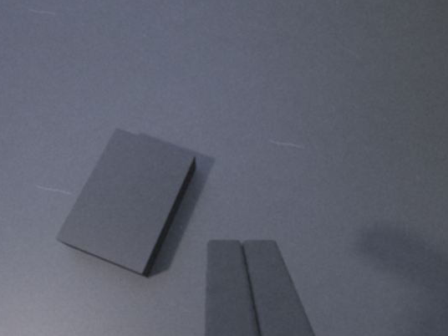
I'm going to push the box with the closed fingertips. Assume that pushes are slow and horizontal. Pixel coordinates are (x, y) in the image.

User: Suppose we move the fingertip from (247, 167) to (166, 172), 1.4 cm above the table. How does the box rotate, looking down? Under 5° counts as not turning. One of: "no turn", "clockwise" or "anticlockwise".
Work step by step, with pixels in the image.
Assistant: In the image, it goes mostly left.
The center of mass is at (131, 200).
The push's line passes above the center of mass.
Pushing left, above the center of mass, turns it counterclockwise.
Answer: anticlockwise
